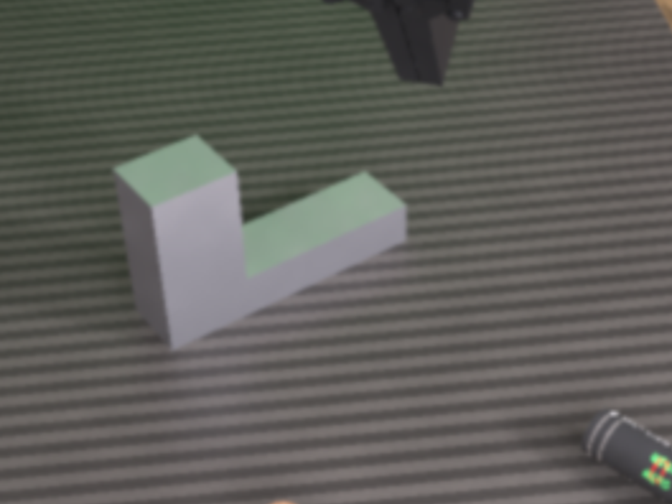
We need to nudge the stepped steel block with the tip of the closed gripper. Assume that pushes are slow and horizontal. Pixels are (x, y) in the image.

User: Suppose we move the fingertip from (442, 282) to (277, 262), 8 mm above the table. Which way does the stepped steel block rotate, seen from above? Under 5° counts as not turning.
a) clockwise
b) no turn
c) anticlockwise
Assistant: c
